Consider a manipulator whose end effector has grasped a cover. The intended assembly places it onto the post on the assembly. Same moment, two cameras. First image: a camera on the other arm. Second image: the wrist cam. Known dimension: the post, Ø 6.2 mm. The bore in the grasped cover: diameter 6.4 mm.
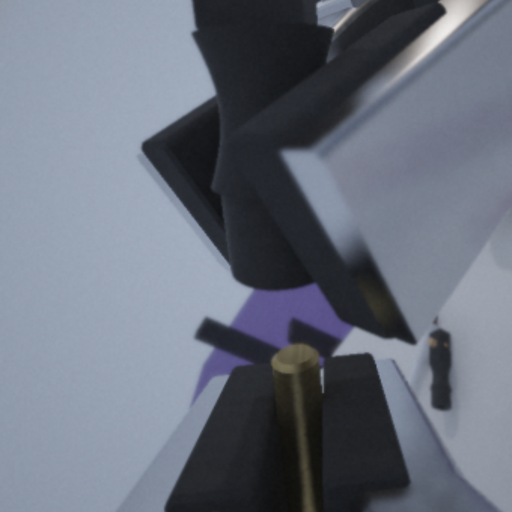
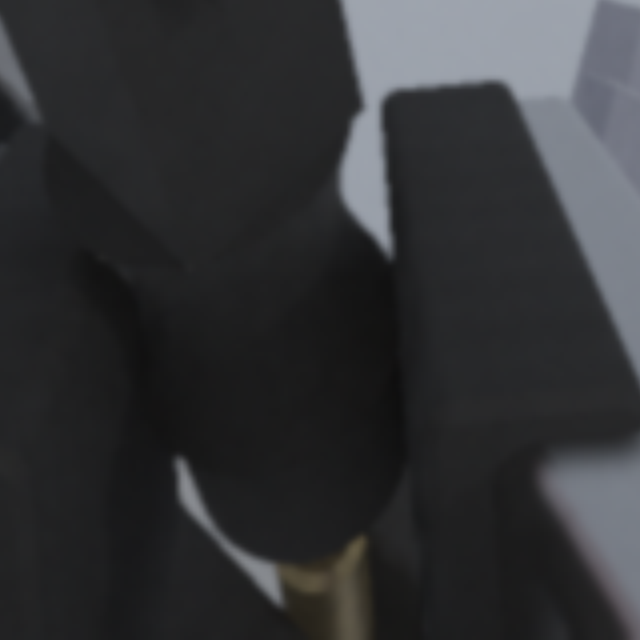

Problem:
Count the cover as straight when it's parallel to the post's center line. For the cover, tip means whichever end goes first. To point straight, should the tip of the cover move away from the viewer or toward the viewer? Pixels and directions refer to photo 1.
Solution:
toward

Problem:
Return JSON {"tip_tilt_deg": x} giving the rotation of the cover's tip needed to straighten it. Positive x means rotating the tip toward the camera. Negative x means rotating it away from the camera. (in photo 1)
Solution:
{"tip_tilt_deg": 6.5}
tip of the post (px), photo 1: [295, 353]
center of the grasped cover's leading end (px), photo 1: [285, 266]
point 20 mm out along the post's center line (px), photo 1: [279, 202]
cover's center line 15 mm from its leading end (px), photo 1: [274, 146]
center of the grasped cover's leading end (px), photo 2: [302, 433]
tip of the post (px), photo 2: [315, 528]
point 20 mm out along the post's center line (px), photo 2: [290, 361]
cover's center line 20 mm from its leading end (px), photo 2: [232, 214]
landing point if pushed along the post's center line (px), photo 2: [316, 526]
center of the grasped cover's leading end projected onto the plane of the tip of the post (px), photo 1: [294, 354]

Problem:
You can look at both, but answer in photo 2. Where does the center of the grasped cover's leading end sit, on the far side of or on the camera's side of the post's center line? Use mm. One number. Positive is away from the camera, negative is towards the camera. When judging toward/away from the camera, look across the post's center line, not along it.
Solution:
0

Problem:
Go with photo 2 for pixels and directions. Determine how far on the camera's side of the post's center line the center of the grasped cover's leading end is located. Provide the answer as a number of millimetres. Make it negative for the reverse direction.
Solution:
0
